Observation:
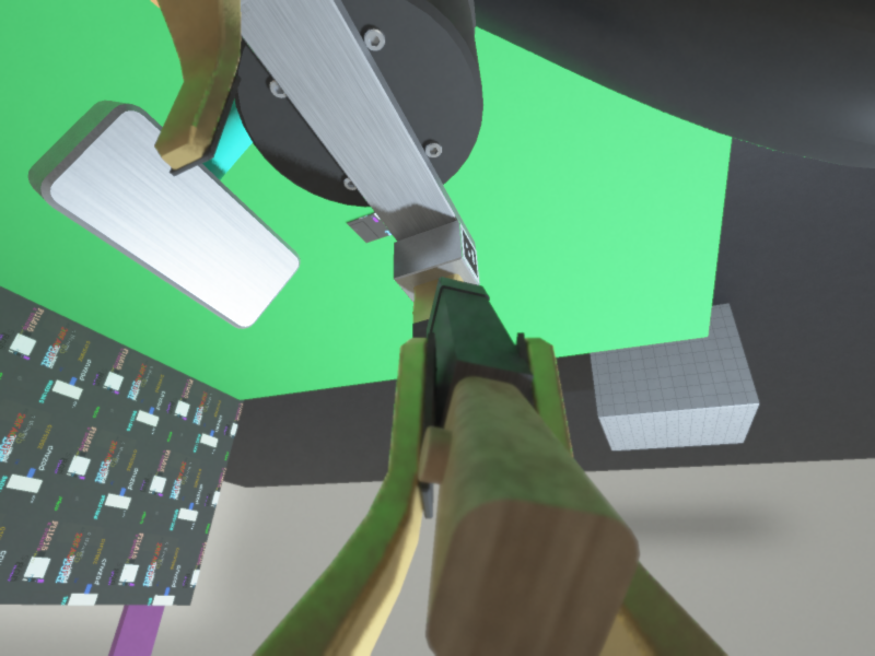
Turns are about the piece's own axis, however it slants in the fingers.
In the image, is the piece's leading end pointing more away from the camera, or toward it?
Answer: away
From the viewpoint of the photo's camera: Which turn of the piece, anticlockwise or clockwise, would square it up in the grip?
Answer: anticlockwise
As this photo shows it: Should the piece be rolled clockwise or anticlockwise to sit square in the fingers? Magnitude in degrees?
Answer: 14 deg anticlockwise
